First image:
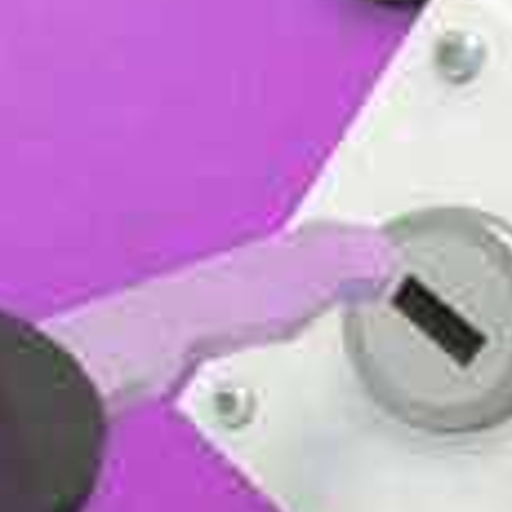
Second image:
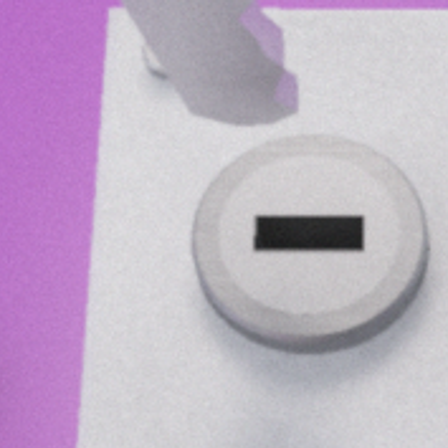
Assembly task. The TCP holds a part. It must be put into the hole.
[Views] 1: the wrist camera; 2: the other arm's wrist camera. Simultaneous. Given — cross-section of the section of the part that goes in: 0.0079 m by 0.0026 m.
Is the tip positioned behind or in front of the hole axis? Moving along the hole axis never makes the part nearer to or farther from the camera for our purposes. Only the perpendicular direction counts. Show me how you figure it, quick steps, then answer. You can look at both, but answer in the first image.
The first image: tip at (378, 249), hole at (437, 320)
The second image: tip at (252, 108), hole at (309, 233)
Let g be the gap along the axis, d the offset away from the first image's camera, and s the offset downward in the first image
s ≈ -6.0 mm
In the first image it looks 3.4 mm out along the axis: 0.52 g + 0.86 d + 0.03 s = 3.4
In the second image it looks 9.5 mm out along the axis: 0.51 g - 0.47 d - 0.72 s = 9.5
Solving: g = 9.0 mm, d = -1.3 mm
So: in front
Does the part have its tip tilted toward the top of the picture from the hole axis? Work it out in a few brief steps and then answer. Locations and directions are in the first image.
Tip at (378, 249)
30 mm back along its center line: (78, 368)
If it were straight, that would be at (126, 270)
The difference has a component of 91.8 px toward the bottom of the picture
At about 14.67 px/mm, that's 91.8 / 14.67 = 6.3 mm
Its rear end leans asin(6.3 / 30) = 12° that way, so its tip points toward the top of the picture
So: yes
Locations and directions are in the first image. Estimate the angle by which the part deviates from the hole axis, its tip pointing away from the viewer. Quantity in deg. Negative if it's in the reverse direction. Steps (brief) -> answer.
Tip at (378, 249)
30 mm back along its center line: (78, 368)
If it were straight, that would be at (126, 270)
The difference has a component of 73.1 px away from the viewer
At about 11.33 px/mm, that's 73.1 / 11.33 = 6.5 mm
Its rear end leans asin(6.5 / 30) = 13° that way, so its tip points toward the viewer
So: -13
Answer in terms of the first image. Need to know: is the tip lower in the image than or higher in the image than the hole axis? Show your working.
Tip at (378, 249), hole at (437, 320)
Gap along the axis ≈ 9.0 mm
Pushed straight in, it lands at (441, 244)
Its miss has a component of 74.9 px toward the top of the picture
Scale that way ≈ 12.42 px/mm
Offset = 74.9 / 12.42 = 6.0 mm
So: higher
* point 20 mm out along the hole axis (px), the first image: (290, 339)
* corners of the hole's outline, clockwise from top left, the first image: (409, 271), (488, 338), (466, 369), (388, 302)
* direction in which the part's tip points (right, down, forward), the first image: [0.84, -0.27, 0.48]
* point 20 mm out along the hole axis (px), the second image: (278, 77)
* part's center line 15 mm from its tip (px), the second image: (217, 37)
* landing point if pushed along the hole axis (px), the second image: (268, 175)
